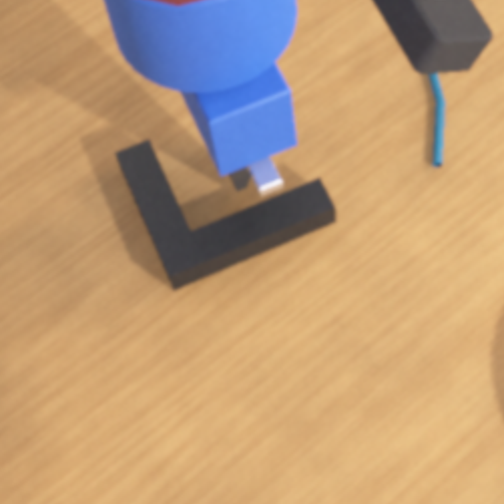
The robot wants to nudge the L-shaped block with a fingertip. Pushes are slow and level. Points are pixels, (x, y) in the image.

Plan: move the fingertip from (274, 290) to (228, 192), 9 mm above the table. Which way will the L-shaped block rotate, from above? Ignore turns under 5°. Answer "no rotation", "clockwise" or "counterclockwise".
counterclockwise

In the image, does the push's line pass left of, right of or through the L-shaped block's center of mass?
Right of it

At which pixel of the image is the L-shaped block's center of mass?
(209, 219)
